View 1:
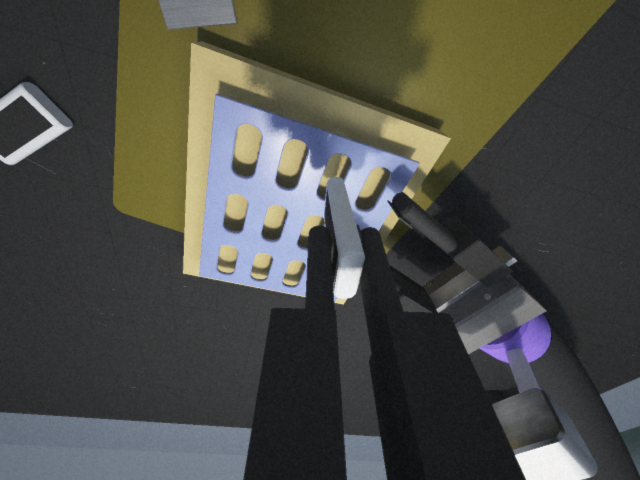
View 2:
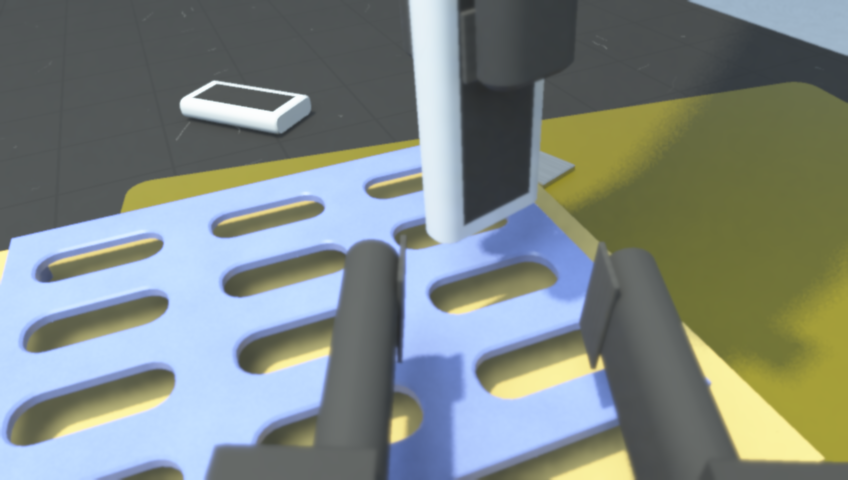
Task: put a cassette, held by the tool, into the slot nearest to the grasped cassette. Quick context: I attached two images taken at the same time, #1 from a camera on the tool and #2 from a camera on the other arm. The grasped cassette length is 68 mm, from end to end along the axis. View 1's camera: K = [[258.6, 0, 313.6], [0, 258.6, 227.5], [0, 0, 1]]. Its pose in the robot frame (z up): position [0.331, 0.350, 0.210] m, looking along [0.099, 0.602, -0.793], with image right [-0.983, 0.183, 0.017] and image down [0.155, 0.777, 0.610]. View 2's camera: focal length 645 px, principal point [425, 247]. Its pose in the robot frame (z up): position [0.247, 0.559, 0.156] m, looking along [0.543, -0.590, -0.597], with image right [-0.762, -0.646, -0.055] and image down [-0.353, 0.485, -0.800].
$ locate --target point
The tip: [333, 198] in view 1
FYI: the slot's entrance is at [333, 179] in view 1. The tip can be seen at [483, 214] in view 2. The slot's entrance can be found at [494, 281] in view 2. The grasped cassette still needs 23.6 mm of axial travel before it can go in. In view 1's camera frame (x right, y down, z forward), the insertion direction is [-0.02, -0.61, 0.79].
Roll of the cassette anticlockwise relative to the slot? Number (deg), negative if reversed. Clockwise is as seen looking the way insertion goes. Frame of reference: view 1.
15
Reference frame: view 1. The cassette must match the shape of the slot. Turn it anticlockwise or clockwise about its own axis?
Clockwise
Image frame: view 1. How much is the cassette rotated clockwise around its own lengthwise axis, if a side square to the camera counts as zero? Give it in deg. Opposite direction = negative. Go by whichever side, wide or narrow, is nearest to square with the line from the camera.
15
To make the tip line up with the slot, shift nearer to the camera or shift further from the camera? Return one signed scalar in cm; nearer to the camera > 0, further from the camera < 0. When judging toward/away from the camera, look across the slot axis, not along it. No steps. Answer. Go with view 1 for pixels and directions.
0.2
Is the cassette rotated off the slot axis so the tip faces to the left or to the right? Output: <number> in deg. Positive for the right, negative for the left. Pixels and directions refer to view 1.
-1
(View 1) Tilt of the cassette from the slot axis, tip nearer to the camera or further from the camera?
Nearer
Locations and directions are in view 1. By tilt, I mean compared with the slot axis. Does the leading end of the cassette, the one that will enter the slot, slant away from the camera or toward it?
toward
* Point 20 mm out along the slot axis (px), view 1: [335, 192]
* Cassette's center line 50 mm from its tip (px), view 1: [343, 250]
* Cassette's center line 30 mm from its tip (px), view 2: [482, 113]
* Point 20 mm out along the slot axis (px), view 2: [494, 224]
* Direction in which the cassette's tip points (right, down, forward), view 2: [0.06, 0.77, 0.63]
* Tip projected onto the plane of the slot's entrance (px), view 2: [483, 282]
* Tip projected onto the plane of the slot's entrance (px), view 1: [331, 182]
